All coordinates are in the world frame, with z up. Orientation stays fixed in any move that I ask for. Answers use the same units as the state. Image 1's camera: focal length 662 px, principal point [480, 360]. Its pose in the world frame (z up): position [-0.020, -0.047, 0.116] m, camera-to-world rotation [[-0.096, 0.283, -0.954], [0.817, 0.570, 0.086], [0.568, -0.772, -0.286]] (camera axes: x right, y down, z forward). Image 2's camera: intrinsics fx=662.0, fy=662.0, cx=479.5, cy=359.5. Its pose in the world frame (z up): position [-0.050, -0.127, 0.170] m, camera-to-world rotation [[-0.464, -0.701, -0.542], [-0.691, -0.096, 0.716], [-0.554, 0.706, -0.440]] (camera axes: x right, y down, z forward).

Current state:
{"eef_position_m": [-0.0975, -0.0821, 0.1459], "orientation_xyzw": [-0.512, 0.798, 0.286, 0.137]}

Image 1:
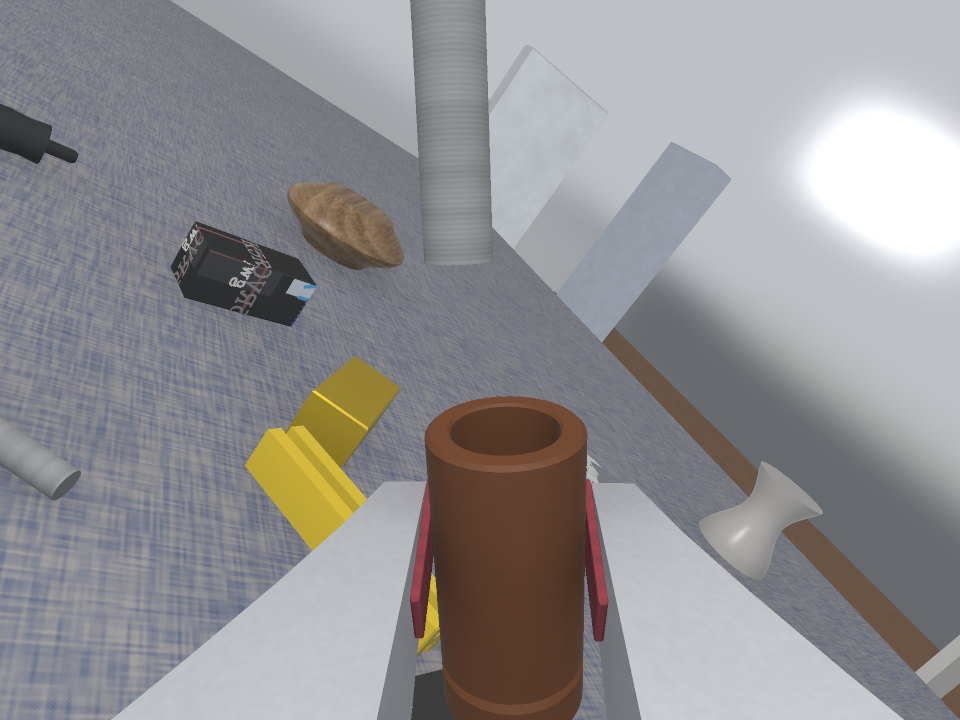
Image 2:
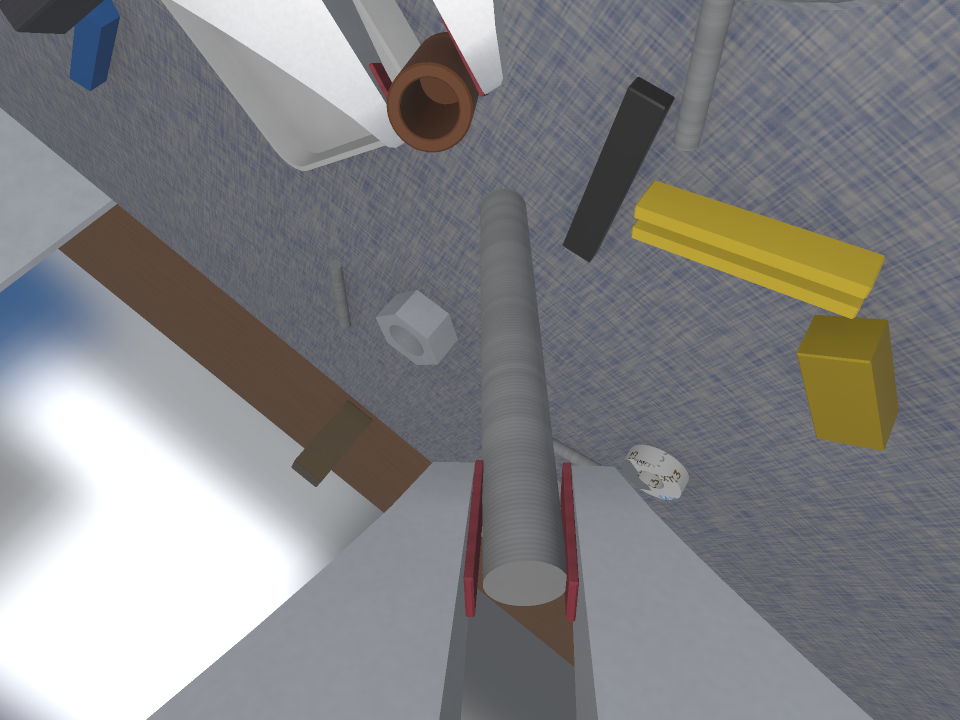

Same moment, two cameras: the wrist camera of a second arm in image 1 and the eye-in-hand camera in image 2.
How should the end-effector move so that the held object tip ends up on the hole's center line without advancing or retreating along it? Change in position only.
[0.0174, 0.0055, 0.0025]
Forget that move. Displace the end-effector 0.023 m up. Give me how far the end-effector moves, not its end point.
[0.0000, 0.0000, 0.0230]
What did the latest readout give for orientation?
[-0.512, 0.798, 0.286, 0.137]
